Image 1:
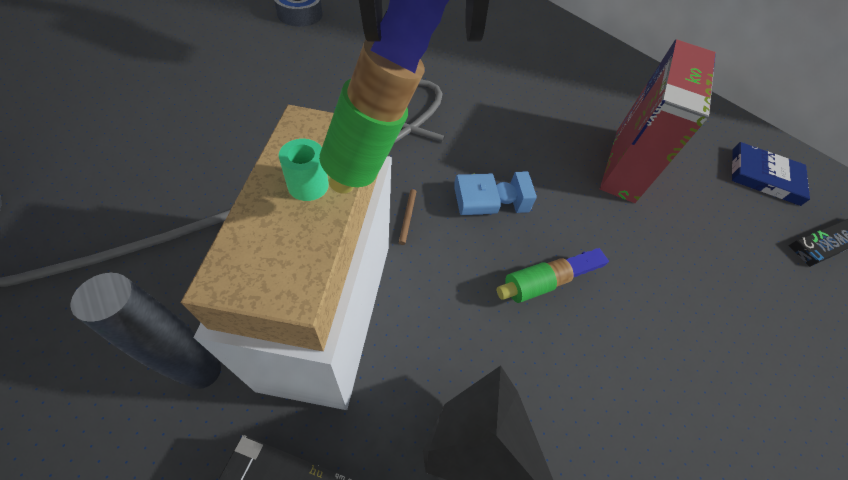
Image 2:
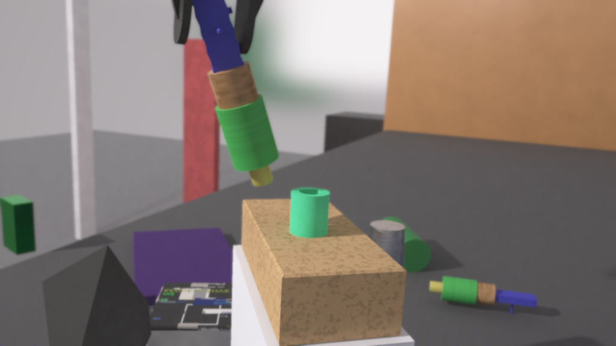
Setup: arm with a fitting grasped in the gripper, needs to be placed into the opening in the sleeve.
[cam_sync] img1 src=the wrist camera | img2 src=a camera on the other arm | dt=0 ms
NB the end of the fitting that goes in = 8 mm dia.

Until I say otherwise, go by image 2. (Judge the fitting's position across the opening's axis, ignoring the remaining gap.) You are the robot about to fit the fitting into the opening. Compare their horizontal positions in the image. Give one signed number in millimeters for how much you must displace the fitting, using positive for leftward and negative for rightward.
-18.1 mm
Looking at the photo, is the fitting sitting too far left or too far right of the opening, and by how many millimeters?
Too far left, 18.1 mm
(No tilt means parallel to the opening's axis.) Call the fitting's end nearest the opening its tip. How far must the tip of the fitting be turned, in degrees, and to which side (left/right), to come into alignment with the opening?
17 degrees, left
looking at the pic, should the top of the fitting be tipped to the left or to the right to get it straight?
right
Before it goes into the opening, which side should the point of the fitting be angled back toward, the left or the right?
It should be angled back toward the left.
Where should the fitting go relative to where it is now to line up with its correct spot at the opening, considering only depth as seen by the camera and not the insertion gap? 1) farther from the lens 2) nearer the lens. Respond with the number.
2
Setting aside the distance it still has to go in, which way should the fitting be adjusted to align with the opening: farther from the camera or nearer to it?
Nearer
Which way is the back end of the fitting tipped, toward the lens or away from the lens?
Toward the lens
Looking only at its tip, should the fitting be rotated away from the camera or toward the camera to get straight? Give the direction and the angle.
Toward the camera, 12°
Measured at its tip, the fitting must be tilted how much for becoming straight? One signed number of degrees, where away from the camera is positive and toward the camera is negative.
-12°
